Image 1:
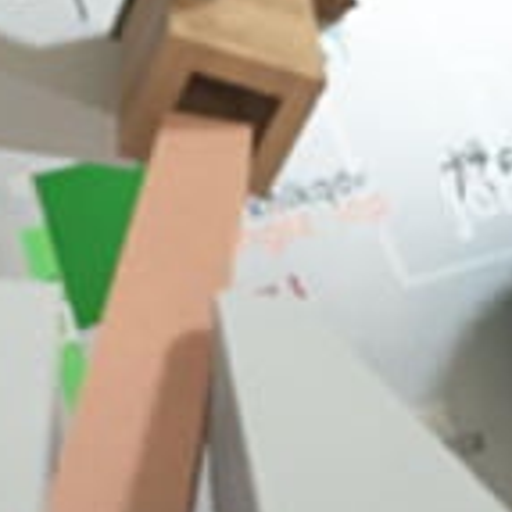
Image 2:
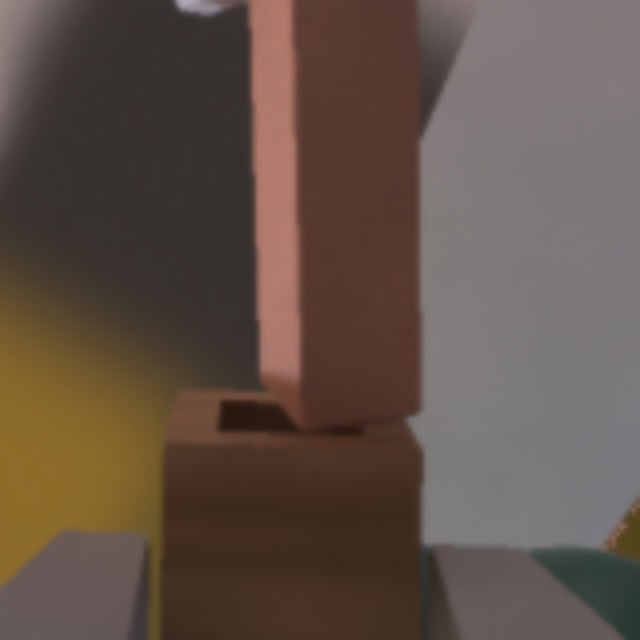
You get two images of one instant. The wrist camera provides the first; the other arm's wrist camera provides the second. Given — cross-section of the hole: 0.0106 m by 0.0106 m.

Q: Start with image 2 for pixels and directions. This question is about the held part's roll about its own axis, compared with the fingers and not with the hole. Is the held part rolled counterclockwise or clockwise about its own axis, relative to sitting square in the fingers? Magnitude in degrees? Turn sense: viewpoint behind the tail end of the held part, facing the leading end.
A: clockwise, 0.2°
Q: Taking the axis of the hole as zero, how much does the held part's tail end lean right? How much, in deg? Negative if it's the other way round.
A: -1.8
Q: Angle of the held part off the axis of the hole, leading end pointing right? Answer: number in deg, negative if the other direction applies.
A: 1.8
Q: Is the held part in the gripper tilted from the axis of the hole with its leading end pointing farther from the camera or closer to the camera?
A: farther
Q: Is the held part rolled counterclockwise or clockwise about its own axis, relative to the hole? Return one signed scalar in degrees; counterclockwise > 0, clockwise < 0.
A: 17.7
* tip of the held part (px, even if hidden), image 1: (206, 152)
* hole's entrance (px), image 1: (219, 120)
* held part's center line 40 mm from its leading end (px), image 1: (138, 451)
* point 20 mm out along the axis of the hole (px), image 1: (232, 260)
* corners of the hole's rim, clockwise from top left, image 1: (191, 69), (284, 98), (247, 169), (157, 141)
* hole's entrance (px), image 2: (288, 416)
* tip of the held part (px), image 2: (338, 402)
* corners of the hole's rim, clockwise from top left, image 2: (220, 399), (352, 403), (365, 436), (216, 431)
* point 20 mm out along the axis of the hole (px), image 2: (291, 154)
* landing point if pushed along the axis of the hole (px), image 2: (338, 419)
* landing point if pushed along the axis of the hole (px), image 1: (206, 144)
